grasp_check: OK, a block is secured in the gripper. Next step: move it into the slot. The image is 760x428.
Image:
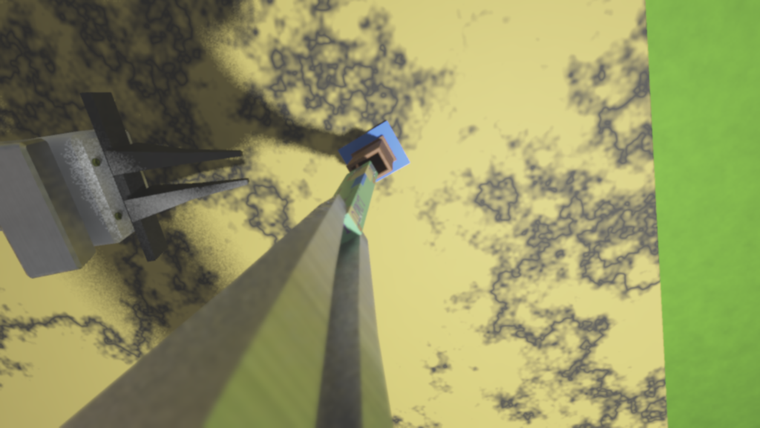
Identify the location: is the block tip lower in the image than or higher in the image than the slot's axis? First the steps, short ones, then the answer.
Tip at (362, 173), slot at (369, 168)
Gap along the axis ≈ 6.5 mm
Pushed straight in, it lands at (363, 171)
Its miss has a component of 3.2 px toward the bottom of the picture
Scale that way ≈ 1.53 px/mm
Offset = 3.2 / 1.53 = 2.1 mm
So: lower

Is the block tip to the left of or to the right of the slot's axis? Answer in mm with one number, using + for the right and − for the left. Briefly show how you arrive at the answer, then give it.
Tip at (362, 173), slot at (369, 168)
Gap along the axis ≈ 6.5 mm
Pushed straight in, it lands at (363, 171)
Its miss has a component of 5.9 px to the left
Scale that way ≈ 1.54 px/mm
Offset = 5.9 / 1.54 = 3.8 mm
So: -3.8

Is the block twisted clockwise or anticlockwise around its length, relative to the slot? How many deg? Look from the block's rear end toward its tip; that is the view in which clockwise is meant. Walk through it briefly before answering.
Across its tip, its midline runs from (358, 167) to (366, 180)
Matched to the slot, that would run from (358, 167) to (366, 180)
So it's rolled about 0°
So: 0°

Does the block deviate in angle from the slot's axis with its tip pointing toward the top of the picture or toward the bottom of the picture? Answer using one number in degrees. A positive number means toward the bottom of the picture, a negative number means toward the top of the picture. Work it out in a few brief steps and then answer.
Tip at (362, 173)
50 mm back along its center line: (350, 199)
If it were straight, that would be at (351, 196)
The difference has a component of 3.8 px toward the bottom of the picture
At about 1.98 px/mm, that's 3.8 / 1.98 = 1.9 mm
Its rear end leans asin(1.9 / 50) = 2° that way, so its tip points toward the top of the picture
So: -2
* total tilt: 2°
